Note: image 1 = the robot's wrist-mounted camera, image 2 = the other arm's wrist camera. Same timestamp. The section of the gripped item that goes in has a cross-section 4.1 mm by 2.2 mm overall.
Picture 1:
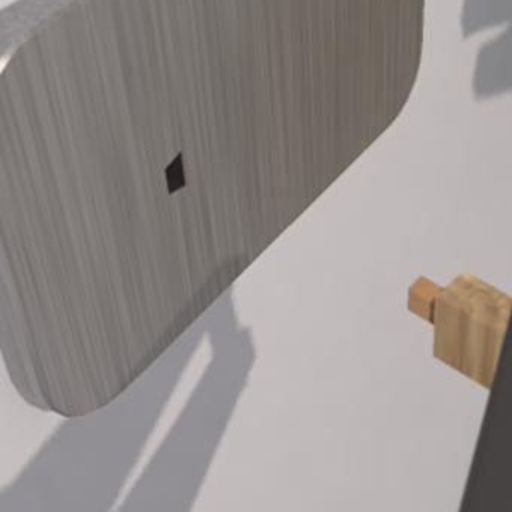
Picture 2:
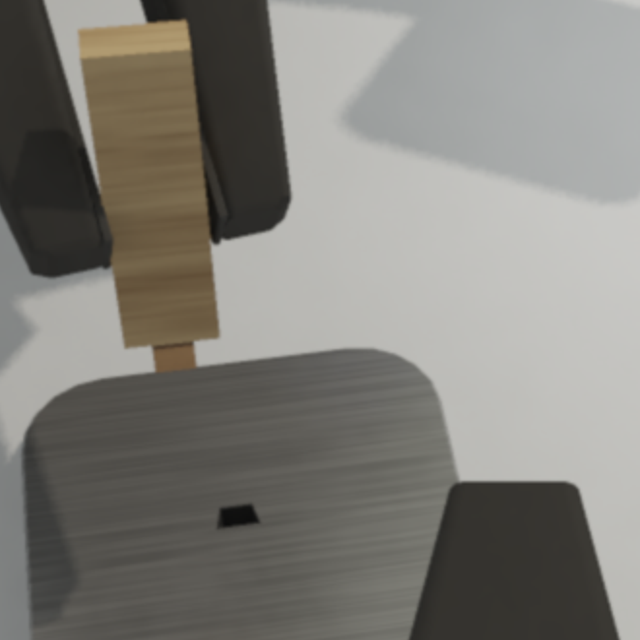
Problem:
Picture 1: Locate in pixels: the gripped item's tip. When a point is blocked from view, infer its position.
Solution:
(413, 293)
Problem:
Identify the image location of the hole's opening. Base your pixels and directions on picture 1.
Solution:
(175, 175)
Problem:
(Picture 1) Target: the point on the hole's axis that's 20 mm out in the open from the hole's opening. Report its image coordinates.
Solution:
(331, 240)
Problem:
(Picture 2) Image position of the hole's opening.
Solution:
(237, 515)
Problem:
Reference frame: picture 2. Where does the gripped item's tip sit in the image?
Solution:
(175, 363)
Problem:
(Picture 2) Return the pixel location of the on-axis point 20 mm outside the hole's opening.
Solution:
(223, 407)
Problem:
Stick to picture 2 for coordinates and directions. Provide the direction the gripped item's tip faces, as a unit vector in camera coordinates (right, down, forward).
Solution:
[-0.04, 0.73, 0.68]
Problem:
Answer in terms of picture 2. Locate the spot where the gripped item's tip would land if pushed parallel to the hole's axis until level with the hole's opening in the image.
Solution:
(201, 529)
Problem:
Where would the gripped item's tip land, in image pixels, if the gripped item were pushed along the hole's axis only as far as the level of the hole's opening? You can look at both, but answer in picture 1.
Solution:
(186, 197)
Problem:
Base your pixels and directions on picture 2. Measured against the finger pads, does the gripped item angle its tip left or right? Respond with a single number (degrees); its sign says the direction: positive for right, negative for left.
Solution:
0
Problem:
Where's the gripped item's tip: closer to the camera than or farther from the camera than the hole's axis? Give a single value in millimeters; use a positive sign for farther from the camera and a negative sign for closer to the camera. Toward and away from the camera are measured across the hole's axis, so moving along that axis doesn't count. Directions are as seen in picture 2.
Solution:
-1.2
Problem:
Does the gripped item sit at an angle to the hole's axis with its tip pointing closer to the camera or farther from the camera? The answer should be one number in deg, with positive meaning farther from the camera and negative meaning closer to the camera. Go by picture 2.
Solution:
-9
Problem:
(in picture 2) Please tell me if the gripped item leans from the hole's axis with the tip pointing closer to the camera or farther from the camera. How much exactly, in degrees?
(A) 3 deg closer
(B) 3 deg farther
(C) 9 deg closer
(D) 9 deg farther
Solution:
C
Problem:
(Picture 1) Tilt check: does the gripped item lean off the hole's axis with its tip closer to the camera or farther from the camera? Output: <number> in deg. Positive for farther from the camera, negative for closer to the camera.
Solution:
7
